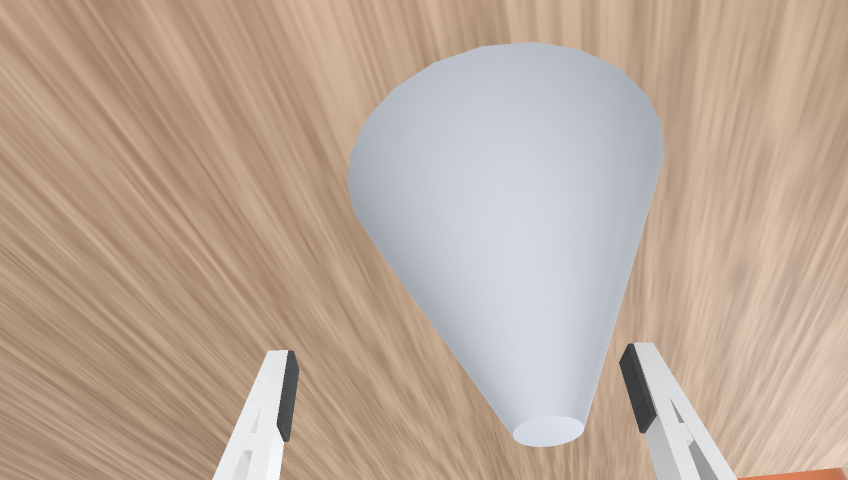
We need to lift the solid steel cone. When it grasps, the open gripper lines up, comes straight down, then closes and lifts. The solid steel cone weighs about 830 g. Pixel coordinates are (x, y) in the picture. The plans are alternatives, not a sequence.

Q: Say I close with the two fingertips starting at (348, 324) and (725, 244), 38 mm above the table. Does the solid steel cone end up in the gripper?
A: No

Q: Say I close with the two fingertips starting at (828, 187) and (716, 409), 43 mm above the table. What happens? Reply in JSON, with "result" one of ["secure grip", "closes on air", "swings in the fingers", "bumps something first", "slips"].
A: {"result": "closes on air"}
